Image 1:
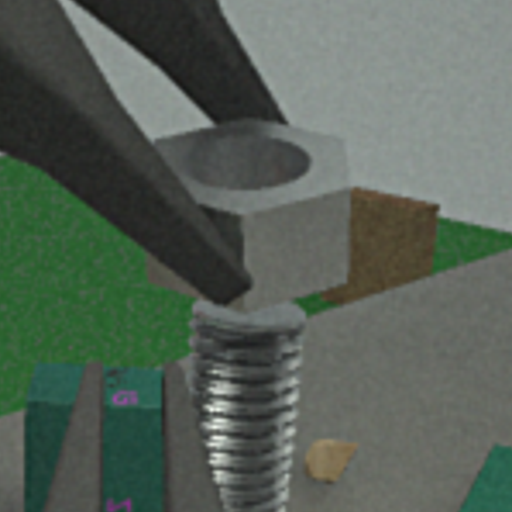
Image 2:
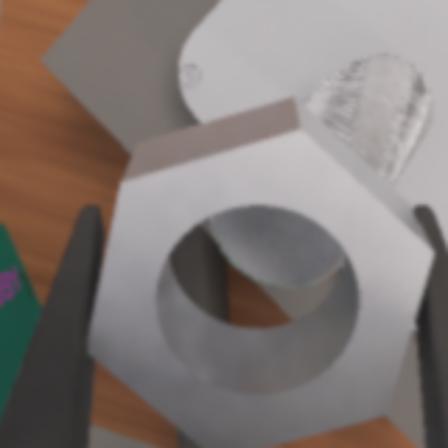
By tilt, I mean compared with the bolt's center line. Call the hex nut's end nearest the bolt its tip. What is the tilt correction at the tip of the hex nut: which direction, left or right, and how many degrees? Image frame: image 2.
Right, 17°
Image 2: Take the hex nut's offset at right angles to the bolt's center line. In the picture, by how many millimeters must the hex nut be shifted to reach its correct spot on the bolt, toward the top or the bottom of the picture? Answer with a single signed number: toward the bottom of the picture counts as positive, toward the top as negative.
-1 mm
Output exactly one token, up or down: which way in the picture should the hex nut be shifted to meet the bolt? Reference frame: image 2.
up
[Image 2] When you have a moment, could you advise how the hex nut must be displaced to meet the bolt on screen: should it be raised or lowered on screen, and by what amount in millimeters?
Raised, 1 mm
